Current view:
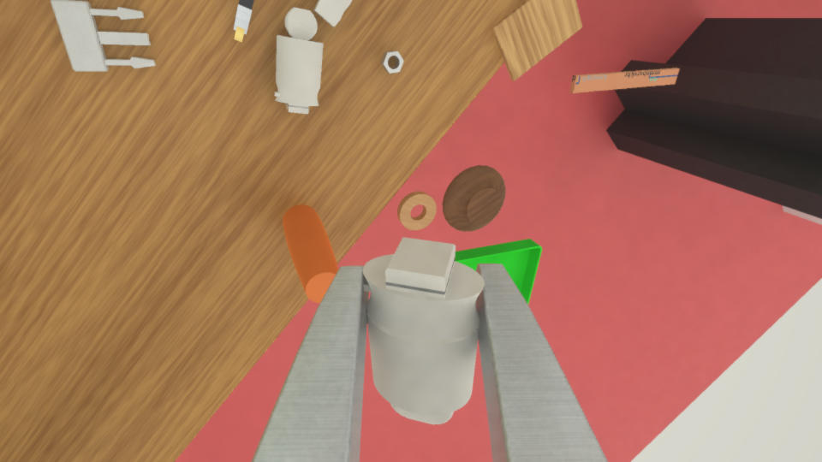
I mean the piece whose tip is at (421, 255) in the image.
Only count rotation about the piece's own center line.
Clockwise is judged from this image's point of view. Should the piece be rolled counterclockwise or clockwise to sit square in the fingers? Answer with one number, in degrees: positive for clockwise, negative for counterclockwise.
-16
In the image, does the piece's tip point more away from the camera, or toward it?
Toward
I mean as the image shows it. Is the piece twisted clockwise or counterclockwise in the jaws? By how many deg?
16° clockwise
